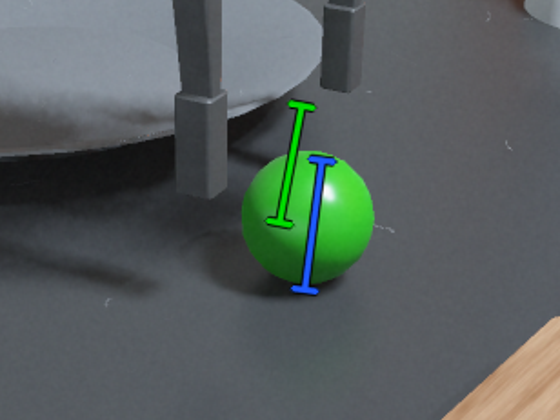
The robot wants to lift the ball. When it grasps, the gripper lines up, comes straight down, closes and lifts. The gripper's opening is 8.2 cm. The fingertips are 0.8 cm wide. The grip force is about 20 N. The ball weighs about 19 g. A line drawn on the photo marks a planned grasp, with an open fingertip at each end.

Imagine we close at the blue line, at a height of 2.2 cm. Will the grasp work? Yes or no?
Yes
